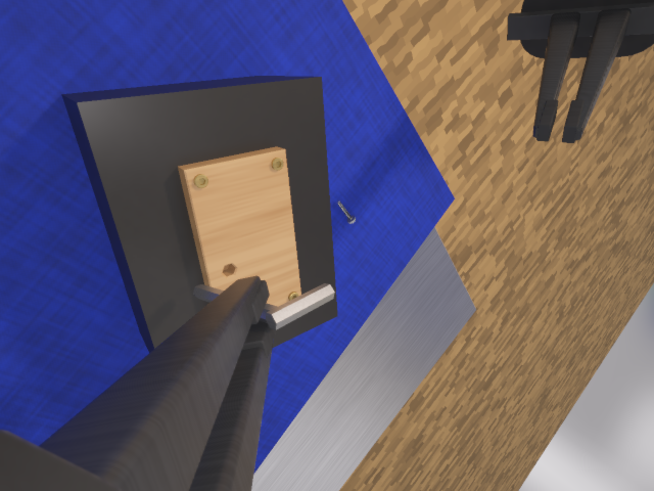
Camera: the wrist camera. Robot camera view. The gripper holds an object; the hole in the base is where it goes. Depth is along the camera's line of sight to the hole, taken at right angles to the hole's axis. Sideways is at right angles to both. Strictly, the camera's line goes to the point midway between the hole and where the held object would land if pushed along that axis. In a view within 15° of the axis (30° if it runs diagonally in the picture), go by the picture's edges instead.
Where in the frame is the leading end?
(199, 291)

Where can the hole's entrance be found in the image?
(229, 270)

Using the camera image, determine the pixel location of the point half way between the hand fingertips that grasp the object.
(256, 306)

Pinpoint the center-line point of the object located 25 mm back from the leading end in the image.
(225, 299)

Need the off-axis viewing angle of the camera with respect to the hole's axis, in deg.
32°

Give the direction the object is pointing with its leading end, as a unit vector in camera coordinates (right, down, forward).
[-0.66, -0.04, 0.75]

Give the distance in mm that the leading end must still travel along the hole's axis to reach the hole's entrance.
5 mm

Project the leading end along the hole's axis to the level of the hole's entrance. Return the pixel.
(195, 286)

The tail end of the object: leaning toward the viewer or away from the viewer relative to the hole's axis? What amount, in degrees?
Toward, 10°

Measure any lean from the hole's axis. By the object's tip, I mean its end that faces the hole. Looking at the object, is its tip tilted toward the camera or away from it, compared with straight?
away

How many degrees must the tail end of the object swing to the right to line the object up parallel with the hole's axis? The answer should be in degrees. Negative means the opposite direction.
-13

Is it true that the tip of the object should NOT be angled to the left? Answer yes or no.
yes

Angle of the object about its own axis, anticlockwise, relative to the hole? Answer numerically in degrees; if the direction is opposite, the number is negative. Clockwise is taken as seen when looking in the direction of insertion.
-1

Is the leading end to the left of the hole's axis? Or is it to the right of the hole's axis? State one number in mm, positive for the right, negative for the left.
-15

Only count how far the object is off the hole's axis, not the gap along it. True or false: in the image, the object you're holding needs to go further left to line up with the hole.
False
